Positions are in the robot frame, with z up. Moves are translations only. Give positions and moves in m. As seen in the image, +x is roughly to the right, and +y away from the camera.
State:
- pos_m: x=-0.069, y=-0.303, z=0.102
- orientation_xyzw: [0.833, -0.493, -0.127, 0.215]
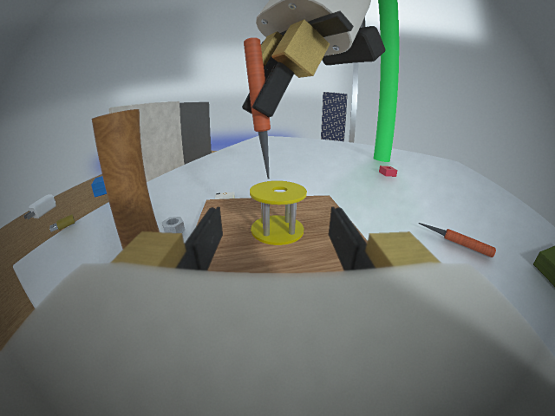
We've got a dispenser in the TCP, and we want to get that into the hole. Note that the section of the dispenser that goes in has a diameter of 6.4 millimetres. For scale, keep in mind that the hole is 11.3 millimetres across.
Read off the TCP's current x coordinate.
-0.069
